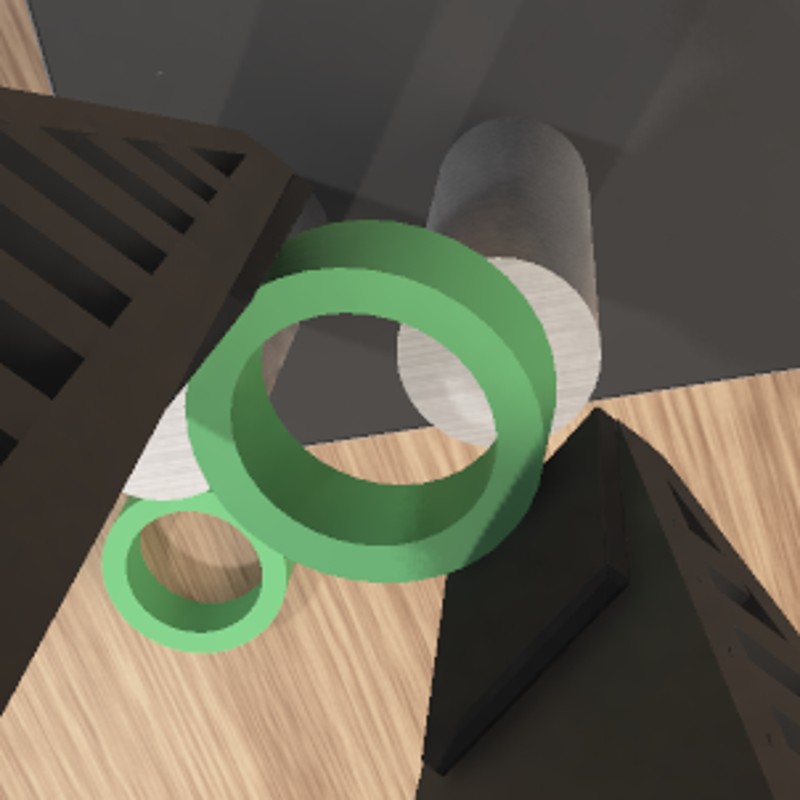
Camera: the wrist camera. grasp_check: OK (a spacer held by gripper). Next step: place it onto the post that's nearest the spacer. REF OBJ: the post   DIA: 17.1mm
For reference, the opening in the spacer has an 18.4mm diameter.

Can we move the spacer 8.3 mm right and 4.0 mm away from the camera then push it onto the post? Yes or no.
No. Tilt the spacer's tail end 4.9° right and 8.3° towards the camera, pivoting on its leading end. Then make that move, and guide it straight on.
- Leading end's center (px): (385, 376)
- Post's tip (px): (498, 355)
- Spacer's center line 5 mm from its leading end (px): (371, 412)
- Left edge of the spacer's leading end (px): (219, 341)
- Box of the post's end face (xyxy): [397, 257, 600, 448]
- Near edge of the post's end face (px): (515, 259)
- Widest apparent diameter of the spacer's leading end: 345 px
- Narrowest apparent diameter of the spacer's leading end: 292 px
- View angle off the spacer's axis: 31.6°
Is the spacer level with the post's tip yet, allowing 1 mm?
No
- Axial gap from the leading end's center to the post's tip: 18.3 mm
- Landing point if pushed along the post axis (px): (407, 294)
